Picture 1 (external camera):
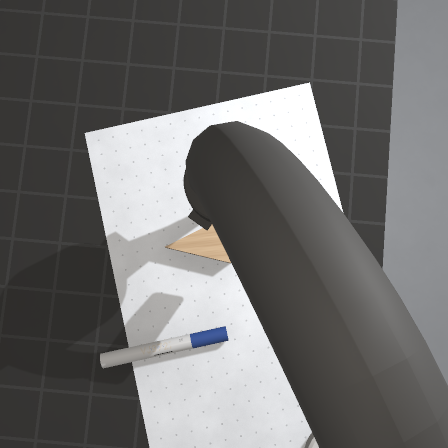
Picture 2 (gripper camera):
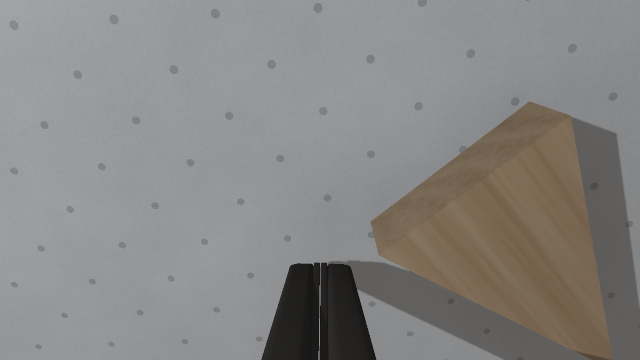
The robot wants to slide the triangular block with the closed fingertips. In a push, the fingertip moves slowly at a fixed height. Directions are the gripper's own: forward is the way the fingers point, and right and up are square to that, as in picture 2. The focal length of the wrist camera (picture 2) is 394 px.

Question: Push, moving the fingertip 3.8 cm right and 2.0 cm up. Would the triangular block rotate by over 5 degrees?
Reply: Yes.
